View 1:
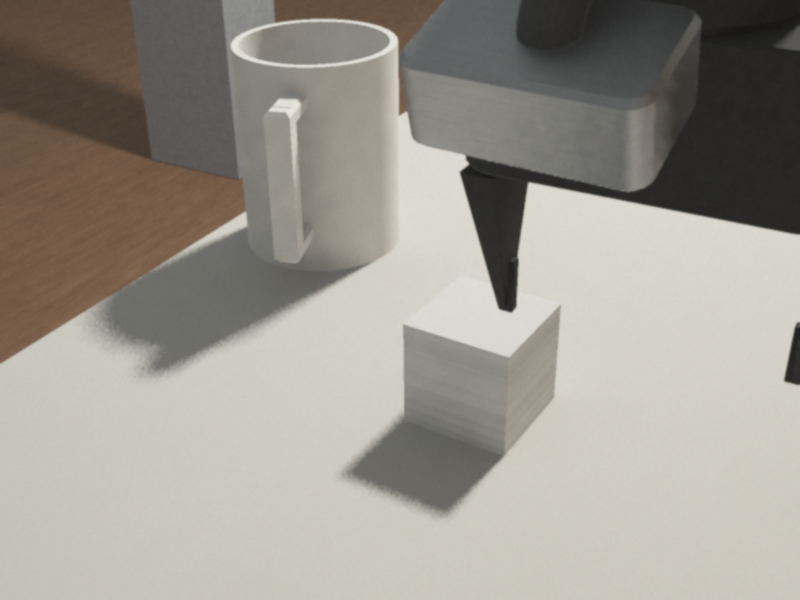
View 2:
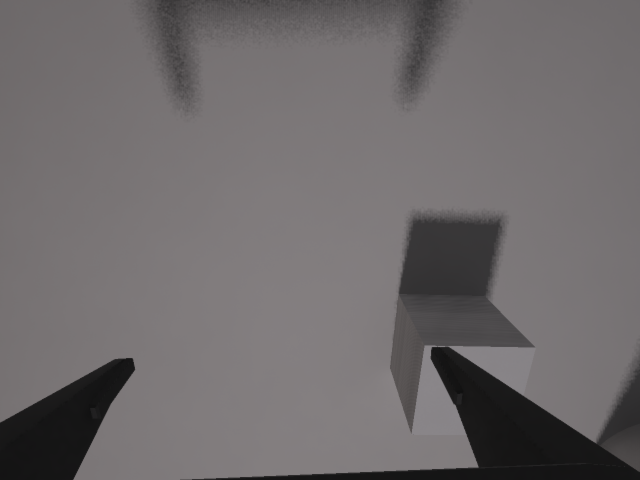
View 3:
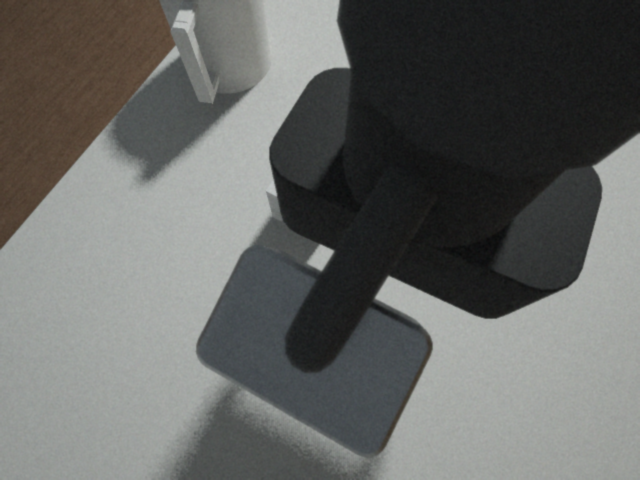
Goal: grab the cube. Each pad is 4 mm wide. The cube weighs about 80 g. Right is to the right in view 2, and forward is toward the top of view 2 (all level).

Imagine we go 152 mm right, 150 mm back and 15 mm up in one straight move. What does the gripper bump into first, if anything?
The mug
